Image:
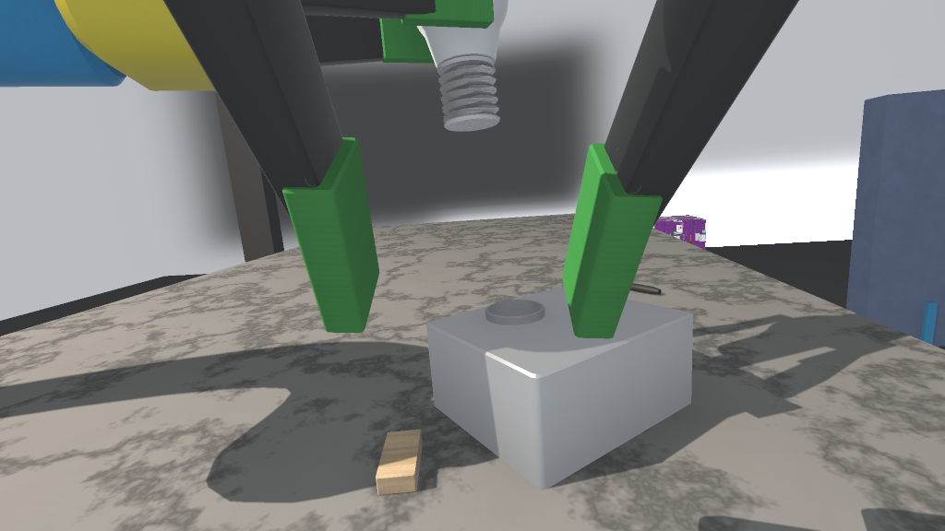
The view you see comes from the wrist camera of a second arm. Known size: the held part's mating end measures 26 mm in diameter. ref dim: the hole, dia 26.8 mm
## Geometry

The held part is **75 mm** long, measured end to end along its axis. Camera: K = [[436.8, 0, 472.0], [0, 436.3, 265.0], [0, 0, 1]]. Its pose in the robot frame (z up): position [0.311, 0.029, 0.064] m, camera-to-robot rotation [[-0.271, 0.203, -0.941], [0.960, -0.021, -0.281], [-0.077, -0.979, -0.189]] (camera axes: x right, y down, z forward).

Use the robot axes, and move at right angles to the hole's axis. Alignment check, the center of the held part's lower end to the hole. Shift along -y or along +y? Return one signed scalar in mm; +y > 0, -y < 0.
+12
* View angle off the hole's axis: 73.2 degrees
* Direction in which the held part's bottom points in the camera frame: [0.11, 0.99, 0.09]
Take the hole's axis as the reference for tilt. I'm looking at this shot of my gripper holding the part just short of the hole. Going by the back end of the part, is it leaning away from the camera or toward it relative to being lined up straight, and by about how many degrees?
Away from the camera, 5.4°
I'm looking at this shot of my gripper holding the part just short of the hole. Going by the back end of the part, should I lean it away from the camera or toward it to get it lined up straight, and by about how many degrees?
Toward the camera, 5.4°
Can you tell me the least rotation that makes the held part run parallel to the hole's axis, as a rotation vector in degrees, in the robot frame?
[-3, 5, 0]
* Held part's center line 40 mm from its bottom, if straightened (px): (465, 28)
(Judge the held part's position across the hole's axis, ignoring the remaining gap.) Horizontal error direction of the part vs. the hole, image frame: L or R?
L
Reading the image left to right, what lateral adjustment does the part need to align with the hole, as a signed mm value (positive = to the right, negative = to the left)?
+14 mm
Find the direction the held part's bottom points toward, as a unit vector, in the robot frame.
[0.08, 0.05, -1.00]
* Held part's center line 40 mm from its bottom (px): (462, 32)
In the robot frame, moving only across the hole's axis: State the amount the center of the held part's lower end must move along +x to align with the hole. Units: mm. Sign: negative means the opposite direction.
-9
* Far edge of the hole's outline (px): (513, 300)
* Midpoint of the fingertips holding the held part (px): (467, 21)
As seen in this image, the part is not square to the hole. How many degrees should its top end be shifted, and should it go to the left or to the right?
1.9 degrees, to the right
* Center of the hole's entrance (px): (514, 307)
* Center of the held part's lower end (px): (472, 125)
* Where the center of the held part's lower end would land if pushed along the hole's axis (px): (486, 312)
